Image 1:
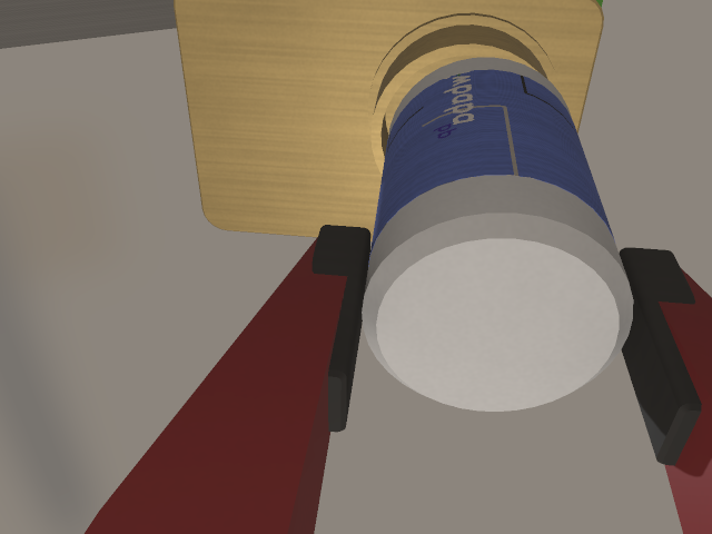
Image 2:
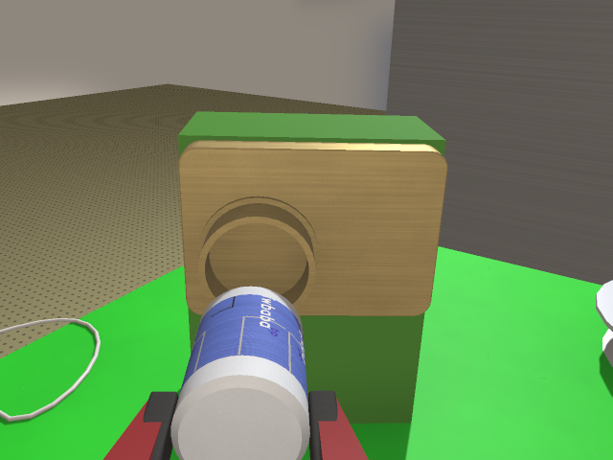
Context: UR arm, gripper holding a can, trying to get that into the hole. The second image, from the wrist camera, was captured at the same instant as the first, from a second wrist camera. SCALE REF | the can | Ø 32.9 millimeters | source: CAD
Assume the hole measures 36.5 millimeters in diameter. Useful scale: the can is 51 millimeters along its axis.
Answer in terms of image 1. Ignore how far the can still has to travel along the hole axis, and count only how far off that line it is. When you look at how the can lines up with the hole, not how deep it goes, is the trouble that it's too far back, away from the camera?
No
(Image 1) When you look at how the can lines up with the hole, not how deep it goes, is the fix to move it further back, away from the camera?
Yes
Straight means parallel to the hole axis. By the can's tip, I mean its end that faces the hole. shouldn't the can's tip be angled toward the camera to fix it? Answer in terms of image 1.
no
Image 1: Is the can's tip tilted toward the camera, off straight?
Yes.
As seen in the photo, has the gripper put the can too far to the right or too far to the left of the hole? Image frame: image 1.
It has put it too far to the right.
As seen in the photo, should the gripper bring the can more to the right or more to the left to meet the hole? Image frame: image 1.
It should bring it more to the left.
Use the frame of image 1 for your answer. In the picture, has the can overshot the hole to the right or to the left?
It has overshot to the right.
